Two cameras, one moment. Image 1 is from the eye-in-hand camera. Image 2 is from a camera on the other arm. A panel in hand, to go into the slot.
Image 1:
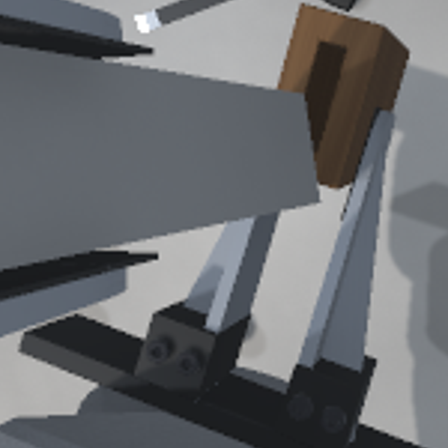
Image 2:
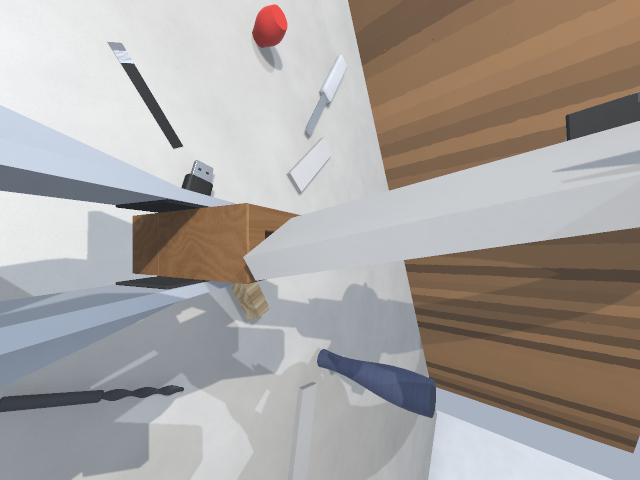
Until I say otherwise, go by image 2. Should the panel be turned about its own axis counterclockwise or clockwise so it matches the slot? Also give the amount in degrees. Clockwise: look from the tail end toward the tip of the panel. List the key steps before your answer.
Across its tip, its midline runs from [271, 234] to [280, 254]
Matched to the slot, that would run from [274, 233] to [277, 255]
So it's rolled about 27° counterclockwise
Answer: clockwise, 27 degrees
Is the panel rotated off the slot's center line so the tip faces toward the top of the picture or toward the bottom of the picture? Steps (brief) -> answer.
Tip at [275, 244]
50 mm back along its center line: [530, 187]
If it were straight, that would be at [534, 242]
The difference has a component of 54.5 px toward the top of the picture
At about 6.33 px/mm, that's 54.5 / 6.33 = 8.6 mm
Its tail end leans asin(8.6 / 50) = 10° that way, so its tip points toward the bottom of the picture
Answer: down
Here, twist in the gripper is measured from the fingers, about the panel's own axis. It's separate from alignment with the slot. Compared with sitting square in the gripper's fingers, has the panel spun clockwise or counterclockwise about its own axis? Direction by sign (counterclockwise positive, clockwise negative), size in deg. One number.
8
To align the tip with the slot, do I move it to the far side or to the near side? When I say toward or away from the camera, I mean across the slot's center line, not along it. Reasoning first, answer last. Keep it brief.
Image 2: tip at [275, 244], slot at [290, 243]
Image 1: tip at [300, 150], slot at [318, 96]
Let g be the gap along the axis, d the offset away from image 2's camera, and s the offset downward in image 2
s ≈ 0.4 mm
In image 2 it looks -3.6 mm out along the axis: 0.84 g + 0.54 d = -3.6
In image 1 it looks 12.0 mm across the axis (down is positive): -0.99 d + 0.11 s = 12.0
Solving: g = 3.5 mm, d = -12.1 mm
Answer: far side
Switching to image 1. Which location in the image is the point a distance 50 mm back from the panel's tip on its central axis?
[143, 153]
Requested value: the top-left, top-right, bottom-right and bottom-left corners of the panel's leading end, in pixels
[279, 99], [304, 94], [321, 202], [296, 206]
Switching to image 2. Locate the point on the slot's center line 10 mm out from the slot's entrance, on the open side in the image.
[319, 242]
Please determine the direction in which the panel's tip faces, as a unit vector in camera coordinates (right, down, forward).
[-0.88, 0.19, 0.43]
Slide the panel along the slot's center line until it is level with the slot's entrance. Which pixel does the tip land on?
[265, 244]
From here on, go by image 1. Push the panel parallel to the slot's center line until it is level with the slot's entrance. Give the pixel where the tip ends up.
[304, 149]
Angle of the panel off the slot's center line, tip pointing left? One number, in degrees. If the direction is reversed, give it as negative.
-10
